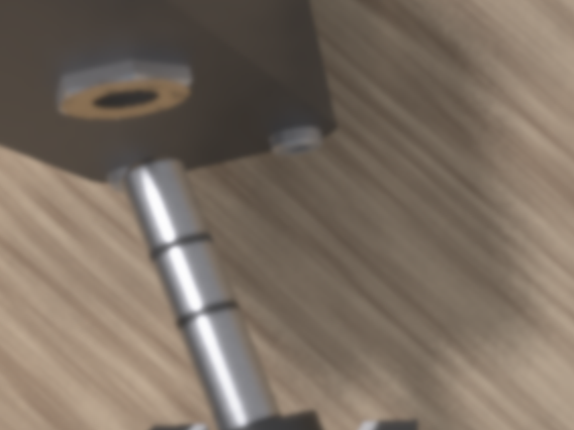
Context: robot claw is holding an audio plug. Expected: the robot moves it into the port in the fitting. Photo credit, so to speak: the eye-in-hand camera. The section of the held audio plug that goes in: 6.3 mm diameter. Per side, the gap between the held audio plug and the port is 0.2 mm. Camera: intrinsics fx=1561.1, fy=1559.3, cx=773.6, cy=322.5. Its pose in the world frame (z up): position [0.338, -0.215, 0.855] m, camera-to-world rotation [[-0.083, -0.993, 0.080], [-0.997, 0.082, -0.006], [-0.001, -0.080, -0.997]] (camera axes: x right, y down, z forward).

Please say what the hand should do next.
Tilt the audio plug's rear end 9° left and 4° away from the camera, pivoting on its leading end. Move the audio plug 0.8 mm left and 1.9 mm away from the camera. Then push it straight in.
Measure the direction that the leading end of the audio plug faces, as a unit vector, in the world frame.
[0.95, 0.31, -0.01]
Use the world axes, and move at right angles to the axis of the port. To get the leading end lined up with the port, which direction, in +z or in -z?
-z
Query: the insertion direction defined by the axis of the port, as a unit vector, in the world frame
[0.99, 0.15, 0.00]
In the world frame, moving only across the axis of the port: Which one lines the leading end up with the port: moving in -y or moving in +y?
+y
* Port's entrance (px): [126, 99]
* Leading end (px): [148, 165]
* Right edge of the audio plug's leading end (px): [170, 159]
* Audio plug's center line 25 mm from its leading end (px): [236, 389]
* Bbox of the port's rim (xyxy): [91, 88, 160, 109]
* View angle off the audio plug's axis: 72°
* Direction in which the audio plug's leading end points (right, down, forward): [-0.39, -0.92, 0.08]
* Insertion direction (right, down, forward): [-0.23, -0.97, 0.08]
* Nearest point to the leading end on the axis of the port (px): [141, 171]
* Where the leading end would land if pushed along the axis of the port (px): [133, 92]
